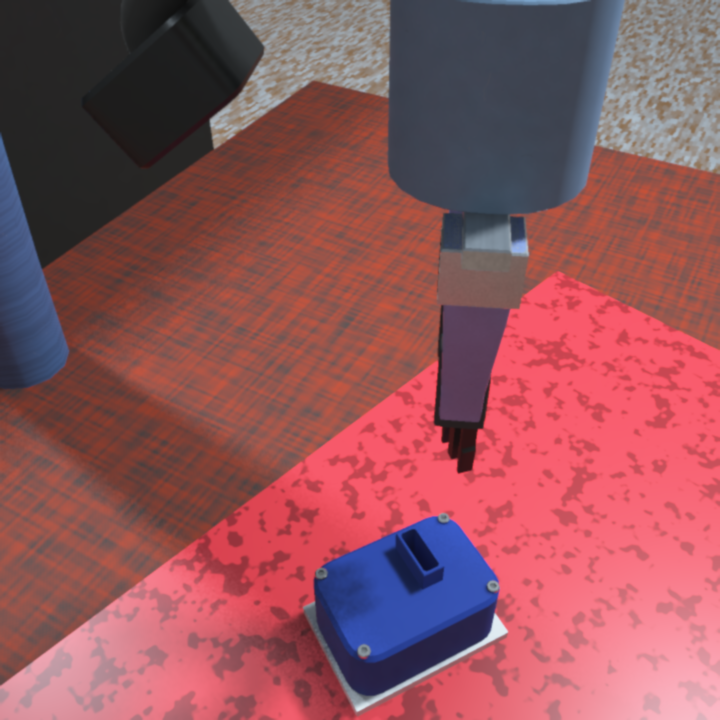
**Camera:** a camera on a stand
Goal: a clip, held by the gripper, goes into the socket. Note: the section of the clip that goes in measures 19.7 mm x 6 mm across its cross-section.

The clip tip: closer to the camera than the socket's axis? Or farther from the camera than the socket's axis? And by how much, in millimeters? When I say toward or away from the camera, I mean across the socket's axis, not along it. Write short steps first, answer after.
Tip at (456, 455), socket at (419, 549)
Gap along the axis ≈ 54.1 mm
Pushed straight in, it lands at (447, 536)
Its miss has a component of 16.0 px farther from the camera
Scale that way ≈ 1.97 px/mm
Offset = 16.0 / 1.97 = 8.1 mm
=> 8.1 mm farther

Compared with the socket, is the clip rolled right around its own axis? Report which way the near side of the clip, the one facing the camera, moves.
No

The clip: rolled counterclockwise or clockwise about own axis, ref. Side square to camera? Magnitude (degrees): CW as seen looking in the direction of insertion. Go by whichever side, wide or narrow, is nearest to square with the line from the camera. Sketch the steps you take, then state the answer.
Across its tip, its midline runs from (449, 456) to (463, 453)
Square to the camera, that would run from (448, 454) to (464, 456)
So it's rolled about 27° counterclockwise
=> 27° counterclockwise

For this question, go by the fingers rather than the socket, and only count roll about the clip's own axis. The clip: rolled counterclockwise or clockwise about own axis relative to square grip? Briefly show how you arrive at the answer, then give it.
Across its tip, its midline runs from (449, 456) to (463, 453)
Square in the fingers, that would run from (448, 454) to (464, 455)
So it's rolled about 24° counterclockwise
=> Counterclockwise

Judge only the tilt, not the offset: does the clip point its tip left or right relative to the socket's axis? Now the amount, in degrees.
0°
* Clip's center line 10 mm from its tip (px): (458, 437)
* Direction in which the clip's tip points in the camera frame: [0.01, 0.73, 0.68]
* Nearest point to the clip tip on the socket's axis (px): (425, 468)
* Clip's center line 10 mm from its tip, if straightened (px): (458, 437)
